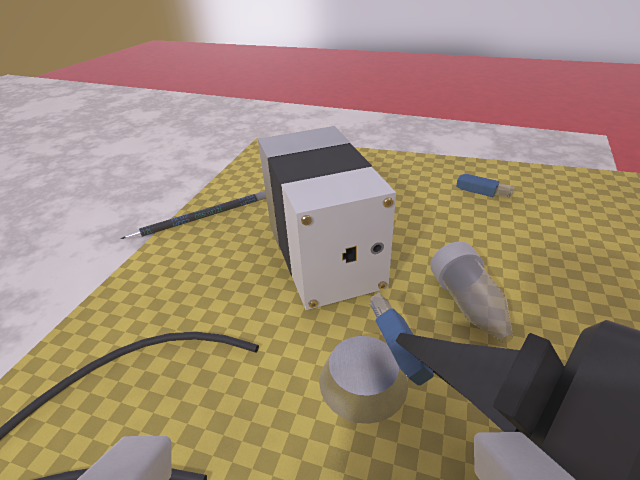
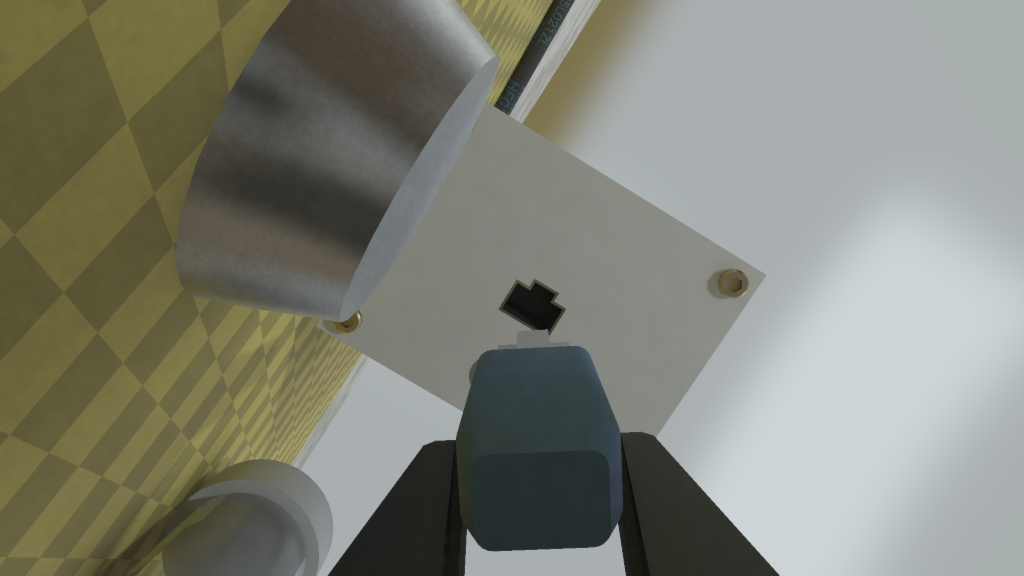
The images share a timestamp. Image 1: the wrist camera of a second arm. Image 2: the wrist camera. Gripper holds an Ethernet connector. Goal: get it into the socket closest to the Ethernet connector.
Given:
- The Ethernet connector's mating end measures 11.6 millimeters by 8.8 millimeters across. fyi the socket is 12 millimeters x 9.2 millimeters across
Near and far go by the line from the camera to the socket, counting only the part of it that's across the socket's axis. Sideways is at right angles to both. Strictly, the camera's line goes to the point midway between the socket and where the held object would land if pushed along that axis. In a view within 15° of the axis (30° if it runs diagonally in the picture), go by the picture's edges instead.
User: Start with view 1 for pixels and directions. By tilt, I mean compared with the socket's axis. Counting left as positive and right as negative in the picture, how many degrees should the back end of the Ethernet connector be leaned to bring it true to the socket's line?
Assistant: -2°

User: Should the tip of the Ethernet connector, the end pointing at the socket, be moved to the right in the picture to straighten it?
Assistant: No

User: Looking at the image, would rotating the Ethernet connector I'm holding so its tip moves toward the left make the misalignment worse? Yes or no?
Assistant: No

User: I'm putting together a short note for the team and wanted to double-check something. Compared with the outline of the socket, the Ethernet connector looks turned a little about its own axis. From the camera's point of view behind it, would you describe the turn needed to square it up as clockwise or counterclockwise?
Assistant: Clockwise

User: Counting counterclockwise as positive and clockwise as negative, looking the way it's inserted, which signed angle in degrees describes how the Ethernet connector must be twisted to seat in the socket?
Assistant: -34°
